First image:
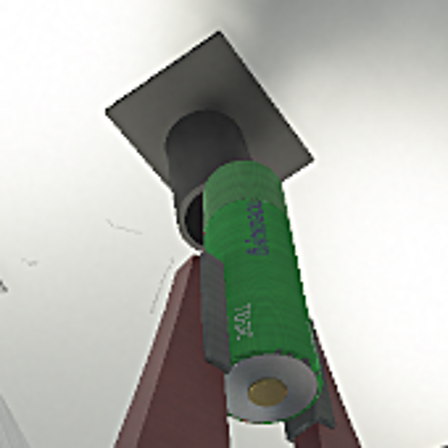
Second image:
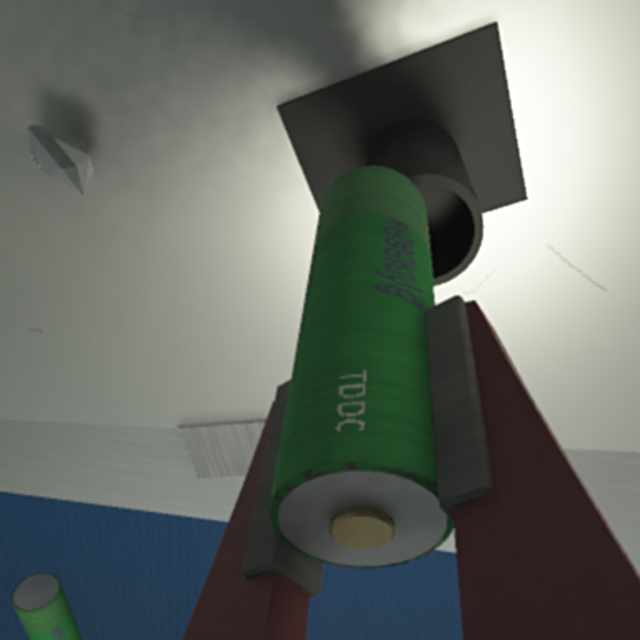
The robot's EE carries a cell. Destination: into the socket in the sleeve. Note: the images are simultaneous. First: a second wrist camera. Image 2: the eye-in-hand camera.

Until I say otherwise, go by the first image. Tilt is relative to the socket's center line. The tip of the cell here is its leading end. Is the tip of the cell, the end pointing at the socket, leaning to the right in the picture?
Yes
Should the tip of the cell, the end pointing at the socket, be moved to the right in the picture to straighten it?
No
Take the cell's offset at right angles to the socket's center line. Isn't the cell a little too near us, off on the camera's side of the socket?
Yes
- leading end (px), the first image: (243, 194)
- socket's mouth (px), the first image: (223, 218)
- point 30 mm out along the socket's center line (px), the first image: (241, 284)
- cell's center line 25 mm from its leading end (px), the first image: (250, 251)
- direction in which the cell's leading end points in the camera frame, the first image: [-0.08, -0.36, 0.93]
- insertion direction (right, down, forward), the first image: [-0.18, -0.35, 0.92]
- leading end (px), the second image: (372, 218)
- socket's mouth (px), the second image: (424, 234)
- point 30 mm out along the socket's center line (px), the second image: (436, 305)
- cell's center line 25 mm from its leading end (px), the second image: (370, 291)
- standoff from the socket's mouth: 8.6 mm
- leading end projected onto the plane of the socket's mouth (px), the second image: (372, 201)
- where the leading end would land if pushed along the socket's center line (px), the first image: (238, 177)
